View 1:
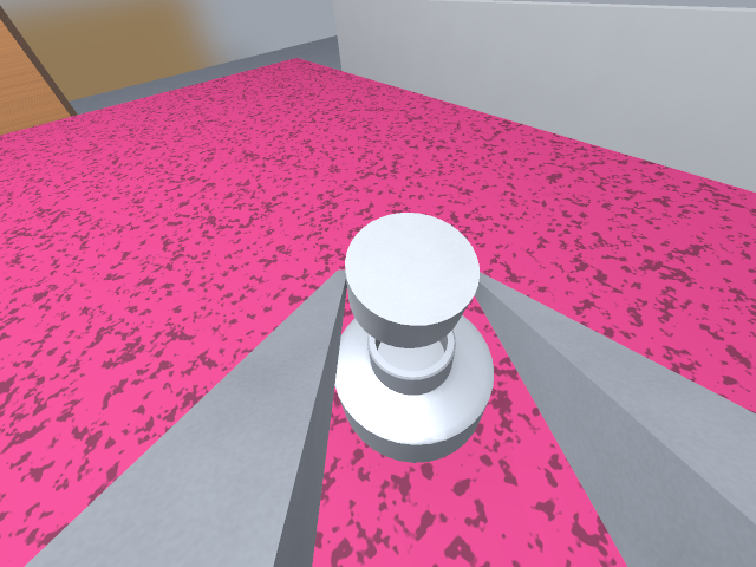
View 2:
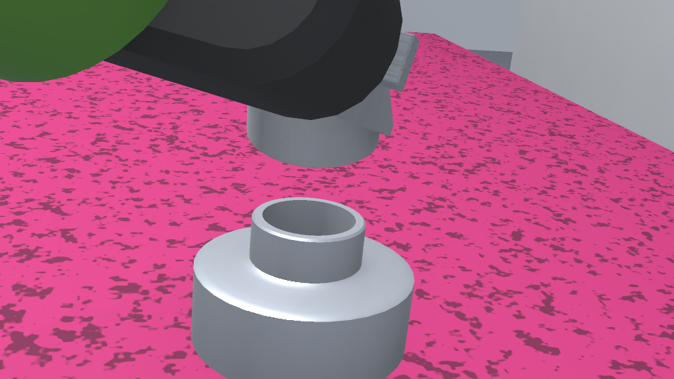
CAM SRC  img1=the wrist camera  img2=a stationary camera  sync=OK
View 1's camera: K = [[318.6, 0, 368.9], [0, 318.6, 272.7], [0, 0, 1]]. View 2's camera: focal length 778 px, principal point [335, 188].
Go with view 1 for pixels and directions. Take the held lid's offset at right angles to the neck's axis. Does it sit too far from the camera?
Yes.
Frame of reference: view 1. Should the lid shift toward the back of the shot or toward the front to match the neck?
Toward the front
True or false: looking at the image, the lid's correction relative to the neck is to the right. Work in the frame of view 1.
True
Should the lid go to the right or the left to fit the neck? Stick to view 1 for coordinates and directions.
It should go to the right.
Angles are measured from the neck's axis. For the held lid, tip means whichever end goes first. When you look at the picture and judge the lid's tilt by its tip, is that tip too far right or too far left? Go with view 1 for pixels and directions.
The tip is too far left.
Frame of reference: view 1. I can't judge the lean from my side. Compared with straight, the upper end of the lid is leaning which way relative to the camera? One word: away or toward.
toward
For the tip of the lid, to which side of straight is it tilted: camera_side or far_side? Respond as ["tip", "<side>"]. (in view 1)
["tip", "far_side"]
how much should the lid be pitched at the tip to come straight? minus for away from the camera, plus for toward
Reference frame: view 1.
+12°
